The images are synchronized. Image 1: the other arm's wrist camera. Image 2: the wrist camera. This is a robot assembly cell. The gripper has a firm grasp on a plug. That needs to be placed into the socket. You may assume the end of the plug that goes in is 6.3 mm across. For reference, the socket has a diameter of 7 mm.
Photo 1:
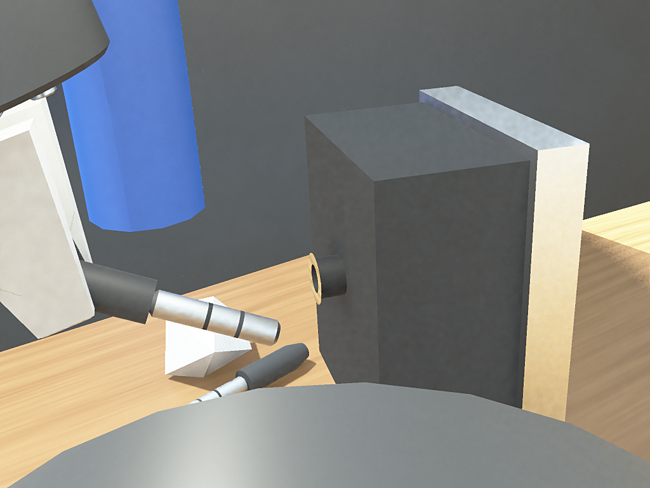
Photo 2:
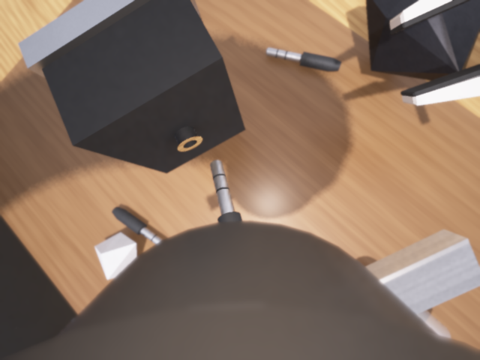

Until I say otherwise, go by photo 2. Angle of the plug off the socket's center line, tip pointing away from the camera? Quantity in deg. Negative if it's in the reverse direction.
21
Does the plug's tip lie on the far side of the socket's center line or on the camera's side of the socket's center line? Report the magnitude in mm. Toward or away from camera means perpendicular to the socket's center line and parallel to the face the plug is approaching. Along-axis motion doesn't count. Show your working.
Photo 2: tip at (215, 162), socket at (190, 144)
Photo 1: tip at (277, 334), socket at (314, 278)
Let g be the gap along the axis, d the offset away from photo 2's camera, and s the offset to the right in photo 2
s ≈ 6.9 mm
In photo 2 it looks 13.5 mm out along the axis: 0.92 g + 0.38 d - 0.01 s = 13.5
In photo 1 it looks 11.4 mm across the axis (down is positive): 0.82 d + 0.58 s = 11.4
Solving: g = 11.0 mm, d = 9.0 mm
Answer: far side, 9.0 mm
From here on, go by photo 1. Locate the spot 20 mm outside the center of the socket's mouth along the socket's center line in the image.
(231, 292)
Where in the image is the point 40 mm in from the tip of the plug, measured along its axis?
(107, 291)
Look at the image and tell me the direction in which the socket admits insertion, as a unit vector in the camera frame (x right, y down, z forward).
[0.97, -0.15, 0.21]
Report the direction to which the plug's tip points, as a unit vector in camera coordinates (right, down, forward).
[0.94, 0.26, 0.22]
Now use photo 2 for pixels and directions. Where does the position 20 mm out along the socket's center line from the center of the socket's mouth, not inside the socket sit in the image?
(208, 181)
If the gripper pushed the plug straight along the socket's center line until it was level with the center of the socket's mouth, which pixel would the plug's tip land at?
(206, 144)
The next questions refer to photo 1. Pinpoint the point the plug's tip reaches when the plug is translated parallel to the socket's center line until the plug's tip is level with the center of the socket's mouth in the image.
(322, 326)
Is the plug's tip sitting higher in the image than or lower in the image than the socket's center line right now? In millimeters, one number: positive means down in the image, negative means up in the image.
11.4
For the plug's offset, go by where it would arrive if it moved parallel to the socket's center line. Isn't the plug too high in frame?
No
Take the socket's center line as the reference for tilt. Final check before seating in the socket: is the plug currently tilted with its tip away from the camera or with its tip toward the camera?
It is tilted with its tip 3° away from the camera.
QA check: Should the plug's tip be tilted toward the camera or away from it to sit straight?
The tip should be tilted 3° toward the camera.
